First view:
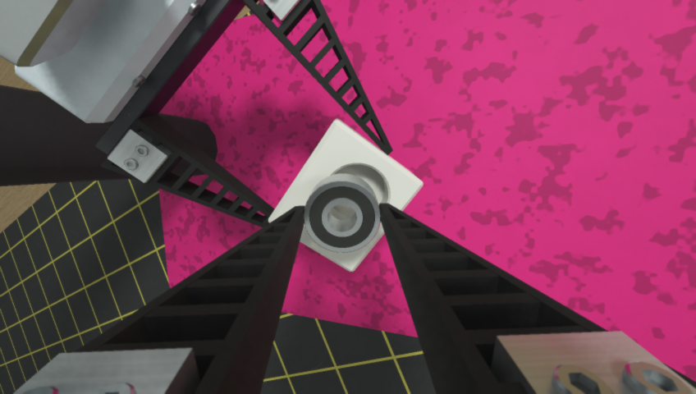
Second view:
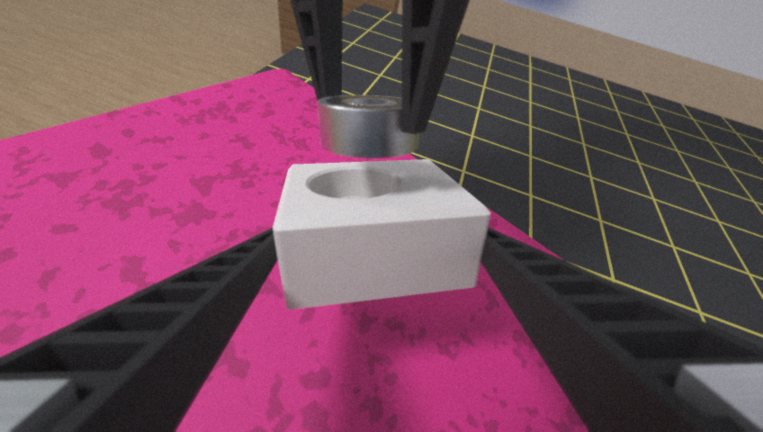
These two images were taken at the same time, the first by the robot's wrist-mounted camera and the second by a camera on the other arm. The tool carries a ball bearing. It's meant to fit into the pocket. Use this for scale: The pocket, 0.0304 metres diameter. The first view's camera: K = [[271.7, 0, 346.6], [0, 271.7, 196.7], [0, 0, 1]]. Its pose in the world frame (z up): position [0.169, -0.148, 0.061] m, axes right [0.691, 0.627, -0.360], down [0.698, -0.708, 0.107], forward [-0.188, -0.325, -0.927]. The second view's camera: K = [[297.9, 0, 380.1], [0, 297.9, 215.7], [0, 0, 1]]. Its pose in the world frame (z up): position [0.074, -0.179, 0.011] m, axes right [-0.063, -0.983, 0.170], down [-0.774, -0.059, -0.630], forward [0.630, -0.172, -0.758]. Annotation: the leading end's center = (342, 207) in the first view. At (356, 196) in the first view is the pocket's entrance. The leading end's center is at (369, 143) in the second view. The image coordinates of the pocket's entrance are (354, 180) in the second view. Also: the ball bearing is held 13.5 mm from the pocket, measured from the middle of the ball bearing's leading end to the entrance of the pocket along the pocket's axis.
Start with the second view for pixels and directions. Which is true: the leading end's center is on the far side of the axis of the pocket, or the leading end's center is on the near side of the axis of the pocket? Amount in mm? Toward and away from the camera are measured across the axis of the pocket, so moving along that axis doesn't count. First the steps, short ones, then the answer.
The second view: leading end at (369, 143), pocket at (354, 180)
The first view: leading end at (342, 207), pocket at (356, 196)
Let g be the gap along the axis, d the offset away from the second view's camera, and s the offset to the right in the second view
s ≈ 5.1 mm
In the second view it looks 11.2 mm out along the axis: 0.94 g + 0.34 d - 0.01 s = 11.2
In the first view it looks 3.5 mm out along the axis: 0.31 g + 0.77 d + 0.56 s = 3.5
Solving: g = 13.7 mm, d = -4.7 mm
Answer: 4.7 mm to the near side
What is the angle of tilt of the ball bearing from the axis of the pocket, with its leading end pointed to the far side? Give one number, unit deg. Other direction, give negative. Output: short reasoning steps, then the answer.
If it were straight, the ball bearing would be seen about 77° from end-on
It's seen about 75° from end-on
Its rear end leans 77 - 75 = 2° to the near side, so its leading end points to the far side
Answer: 2
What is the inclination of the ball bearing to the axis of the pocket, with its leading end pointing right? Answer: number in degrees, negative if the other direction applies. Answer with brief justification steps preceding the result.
Leading end at (369, 143)
10 mm back along its center line: (369, 109)
If it were straight, that would be at (369, 109)
The difference has a component of 0.5 px right
At about 3.43 px/mm, that's 0.5 / 3.43 = 0.1 mm
Its rear end leans asin(0.1 / 10) = 1° that way, so its leading end points left
Answer: -1
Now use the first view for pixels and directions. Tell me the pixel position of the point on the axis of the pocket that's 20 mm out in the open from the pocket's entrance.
(359, 211)
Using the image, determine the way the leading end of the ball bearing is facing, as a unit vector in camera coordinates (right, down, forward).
[0.01, -0.29, 0.96]
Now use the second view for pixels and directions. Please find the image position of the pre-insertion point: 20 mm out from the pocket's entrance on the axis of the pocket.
(352, 119)
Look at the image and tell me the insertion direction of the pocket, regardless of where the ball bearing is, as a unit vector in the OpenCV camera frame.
[-0.02, 0.89, 0.45]
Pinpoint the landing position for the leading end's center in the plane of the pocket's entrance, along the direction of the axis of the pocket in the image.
(369, 184)
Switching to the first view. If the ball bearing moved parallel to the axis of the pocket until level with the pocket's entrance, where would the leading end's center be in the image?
(342, 198)
